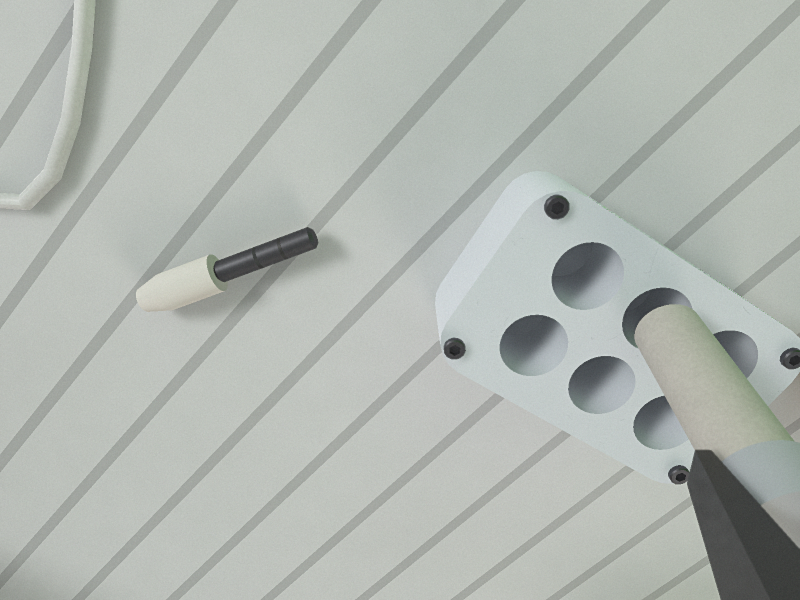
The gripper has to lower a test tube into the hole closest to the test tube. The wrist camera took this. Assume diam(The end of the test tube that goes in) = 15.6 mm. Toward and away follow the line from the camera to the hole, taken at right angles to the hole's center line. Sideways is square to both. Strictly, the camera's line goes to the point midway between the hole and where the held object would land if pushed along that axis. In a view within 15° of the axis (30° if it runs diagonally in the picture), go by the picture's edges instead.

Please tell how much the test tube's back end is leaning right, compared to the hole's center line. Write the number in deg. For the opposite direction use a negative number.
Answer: -8

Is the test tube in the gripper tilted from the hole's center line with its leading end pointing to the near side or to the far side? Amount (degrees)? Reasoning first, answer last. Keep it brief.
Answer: If it were straight, the test tube would be seen about 34° from end-on
It's seen about 41° from end-on
Its back end leans 41 - 34 = 7° to the far side, so its leading end points to the near side
So: 7 degrees to the near side

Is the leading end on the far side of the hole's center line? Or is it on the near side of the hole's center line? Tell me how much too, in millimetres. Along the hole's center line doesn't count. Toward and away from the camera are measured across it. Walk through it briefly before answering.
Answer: Leading end at (665, 329), hole at (657, 320)
Gap along the axis ≈ 3.0 mm
Pushed straight in, it lands at (660, 324)
Its miss has a component of 5.2 px to the far side
Scale that way ≈ 3.54 px/mm
Offset = 5.2 / 3.54 = 1.5 mm
So: 1.5 mm to the far side

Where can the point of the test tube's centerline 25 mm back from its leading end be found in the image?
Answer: (710, 397)

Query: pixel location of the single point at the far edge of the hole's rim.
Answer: (678, 341)

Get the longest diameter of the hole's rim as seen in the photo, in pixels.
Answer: 74

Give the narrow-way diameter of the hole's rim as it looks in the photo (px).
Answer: 60

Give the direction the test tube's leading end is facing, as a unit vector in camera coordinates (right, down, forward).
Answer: [0.02, -0.52, 0.85]

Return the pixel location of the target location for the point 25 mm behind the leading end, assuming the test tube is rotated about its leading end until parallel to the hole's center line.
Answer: (717, 380)

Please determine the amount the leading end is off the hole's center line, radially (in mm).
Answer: 1.5

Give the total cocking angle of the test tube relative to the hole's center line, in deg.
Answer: 10
